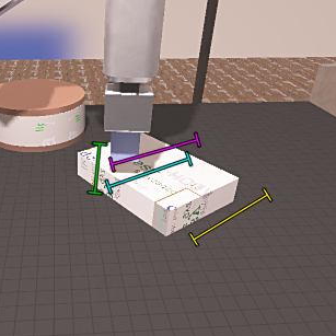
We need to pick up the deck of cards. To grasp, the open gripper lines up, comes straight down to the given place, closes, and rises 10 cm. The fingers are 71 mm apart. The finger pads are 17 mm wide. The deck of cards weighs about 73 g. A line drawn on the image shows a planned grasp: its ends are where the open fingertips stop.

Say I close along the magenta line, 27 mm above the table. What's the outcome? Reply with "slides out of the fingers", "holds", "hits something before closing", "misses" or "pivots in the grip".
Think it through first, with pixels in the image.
Open fingertips: (111, 164) and (197, 139)
Way in: clear.
Between the pads: nothing. They close 10 mm short of it.
Answer: misses
